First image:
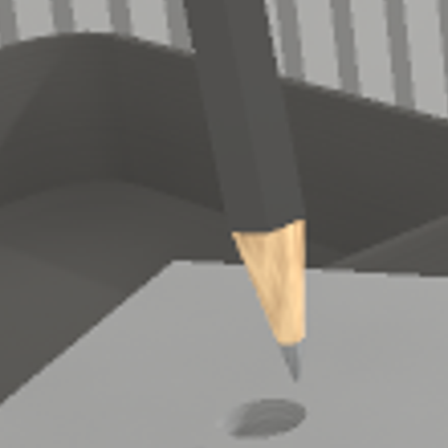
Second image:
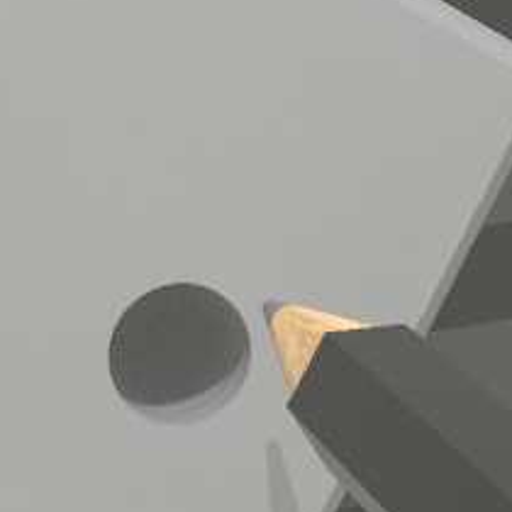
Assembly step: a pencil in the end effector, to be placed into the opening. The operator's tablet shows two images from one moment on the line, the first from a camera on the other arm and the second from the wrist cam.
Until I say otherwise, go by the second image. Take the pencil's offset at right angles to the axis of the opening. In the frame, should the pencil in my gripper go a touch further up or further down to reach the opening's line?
down
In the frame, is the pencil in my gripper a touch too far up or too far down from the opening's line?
up
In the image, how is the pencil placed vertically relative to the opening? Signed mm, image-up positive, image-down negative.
+4.6 mm
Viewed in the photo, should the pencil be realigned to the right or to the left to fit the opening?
Left
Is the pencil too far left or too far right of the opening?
right
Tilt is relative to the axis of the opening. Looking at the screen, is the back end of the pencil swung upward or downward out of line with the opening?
downward
